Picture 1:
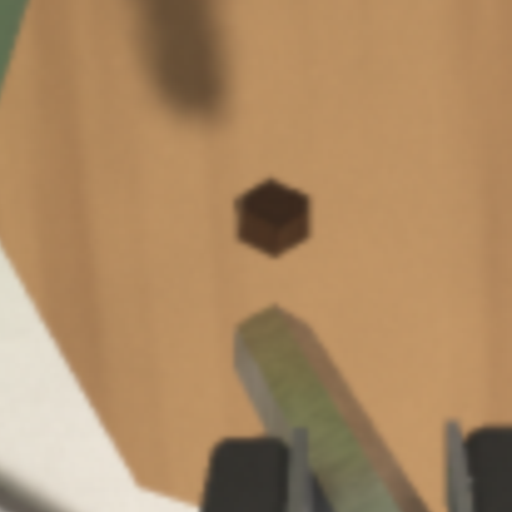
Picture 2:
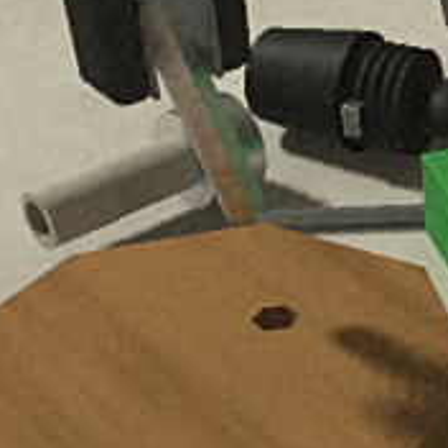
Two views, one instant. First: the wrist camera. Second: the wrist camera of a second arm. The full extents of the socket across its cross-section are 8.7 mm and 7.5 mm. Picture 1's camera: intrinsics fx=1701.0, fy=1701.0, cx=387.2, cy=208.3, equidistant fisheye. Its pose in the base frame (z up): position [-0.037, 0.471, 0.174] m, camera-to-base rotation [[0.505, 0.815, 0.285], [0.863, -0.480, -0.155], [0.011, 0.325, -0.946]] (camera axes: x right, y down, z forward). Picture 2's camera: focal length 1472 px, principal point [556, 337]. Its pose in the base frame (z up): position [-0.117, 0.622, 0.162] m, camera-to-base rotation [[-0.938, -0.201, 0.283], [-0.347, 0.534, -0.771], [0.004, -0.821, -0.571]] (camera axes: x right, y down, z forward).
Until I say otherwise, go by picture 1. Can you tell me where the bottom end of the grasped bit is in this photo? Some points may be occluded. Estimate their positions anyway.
[269, 342]

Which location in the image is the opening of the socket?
[272, 218]

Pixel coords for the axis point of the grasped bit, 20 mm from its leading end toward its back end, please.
[323, 436]

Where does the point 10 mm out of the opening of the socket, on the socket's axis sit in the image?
[267, 253]

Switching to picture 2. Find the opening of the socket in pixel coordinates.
[275, 317]

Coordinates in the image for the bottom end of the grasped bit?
[246, 210]

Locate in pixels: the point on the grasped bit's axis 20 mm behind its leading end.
[204, 118]

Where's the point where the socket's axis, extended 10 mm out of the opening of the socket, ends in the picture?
[269, 270]

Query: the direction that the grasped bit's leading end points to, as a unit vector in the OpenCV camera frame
[0.19, 0.69, 0.70]

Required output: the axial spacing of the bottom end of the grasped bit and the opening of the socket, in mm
20.1

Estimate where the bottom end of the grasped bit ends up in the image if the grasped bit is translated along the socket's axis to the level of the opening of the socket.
[258, 307]

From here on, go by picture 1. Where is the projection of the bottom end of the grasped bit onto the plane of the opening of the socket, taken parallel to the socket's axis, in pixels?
[280, 263]

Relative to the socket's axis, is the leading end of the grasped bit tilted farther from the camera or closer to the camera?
Farther

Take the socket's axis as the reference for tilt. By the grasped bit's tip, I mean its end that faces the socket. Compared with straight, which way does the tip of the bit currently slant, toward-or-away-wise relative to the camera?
Away from the camera

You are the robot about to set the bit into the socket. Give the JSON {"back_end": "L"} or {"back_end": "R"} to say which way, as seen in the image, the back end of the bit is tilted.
{"back_end": "R"}

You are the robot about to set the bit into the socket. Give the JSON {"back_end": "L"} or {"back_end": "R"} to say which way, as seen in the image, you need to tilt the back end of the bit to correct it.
{"back_end": "L"}

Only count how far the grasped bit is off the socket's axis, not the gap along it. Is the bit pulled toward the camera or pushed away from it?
pushed

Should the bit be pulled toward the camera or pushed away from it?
pulled

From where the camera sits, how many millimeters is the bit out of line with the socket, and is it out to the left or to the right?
1.4 mm, to the right

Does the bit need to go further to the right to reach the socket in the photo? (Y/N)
N

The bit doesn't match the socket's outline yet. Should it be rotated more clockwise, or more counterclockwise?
It should be rotated more counterclockwise.
